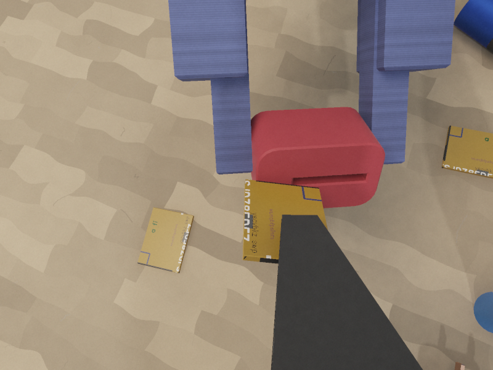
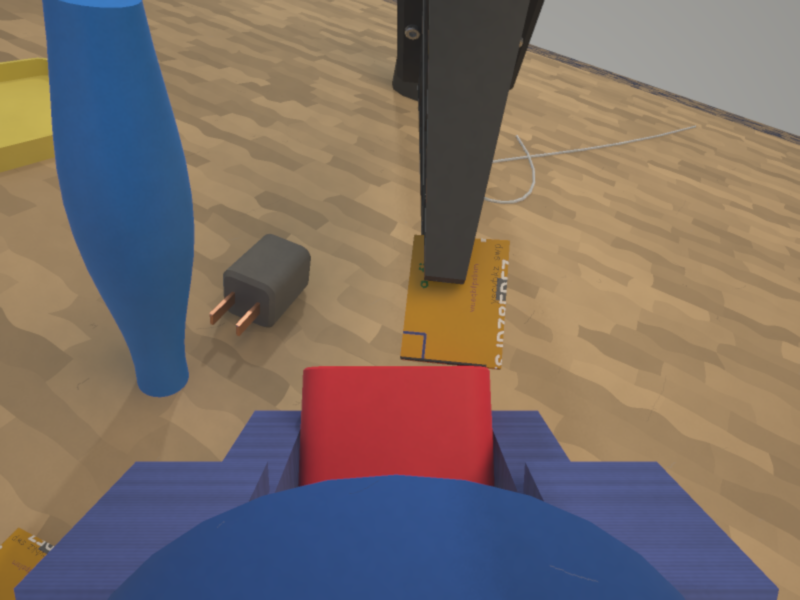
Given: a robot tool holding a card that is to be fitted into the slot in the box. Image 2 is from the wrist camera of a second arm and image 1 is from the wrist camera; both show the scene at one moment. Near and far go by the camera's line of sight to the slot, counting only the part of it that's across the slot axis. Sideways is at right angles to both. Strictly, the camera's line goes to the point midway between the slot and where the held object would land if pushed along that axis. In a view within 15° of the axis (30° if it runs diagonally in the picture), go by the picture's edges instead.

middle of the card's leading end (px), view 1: (281,185)
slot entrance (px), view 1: (330,180)
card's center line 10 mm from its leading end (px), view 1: (283,206)
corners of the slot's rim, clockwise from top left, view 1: (293,179), (367,174), (365,181), (292,186)
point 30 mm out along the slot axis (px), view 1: (360,248)
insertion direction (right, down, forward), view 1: [-0.10, -0.62, 0.78]
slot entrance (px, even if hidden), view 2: (380,371)
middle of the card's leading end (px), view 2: (449,364)
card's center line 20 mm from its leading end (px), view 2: (457,284)
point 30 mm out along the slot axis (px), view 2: (381,251)
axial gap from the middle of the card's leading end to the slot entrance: 2 mm
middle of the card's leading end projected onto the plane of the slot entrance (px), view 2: (450,370)
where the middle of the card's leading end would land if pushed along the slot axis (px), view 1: (281,182)
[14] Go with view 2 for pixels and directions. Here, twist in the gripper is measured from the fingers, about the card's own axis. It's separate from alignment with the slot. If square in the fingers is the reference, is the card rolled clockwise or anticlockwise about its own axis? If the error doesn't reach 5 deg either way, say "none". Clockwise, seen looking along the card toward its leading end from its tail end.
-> clockwise
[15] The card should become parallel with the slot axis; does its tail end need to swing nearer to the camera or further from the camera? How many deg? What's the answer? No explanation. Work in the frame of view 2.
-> nearer, 0.3 deg
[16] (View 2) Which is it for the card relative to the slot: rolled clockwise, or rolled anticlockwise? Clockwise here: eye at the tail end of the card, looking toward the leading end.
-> clockwise
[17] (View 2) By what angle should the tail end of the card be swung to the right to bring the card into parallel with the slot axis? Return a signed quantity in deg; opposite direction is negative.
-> -6.6
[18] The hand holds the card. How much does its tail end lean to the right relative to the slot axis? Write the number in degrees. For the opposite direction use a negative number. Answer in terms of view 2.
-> 6.6
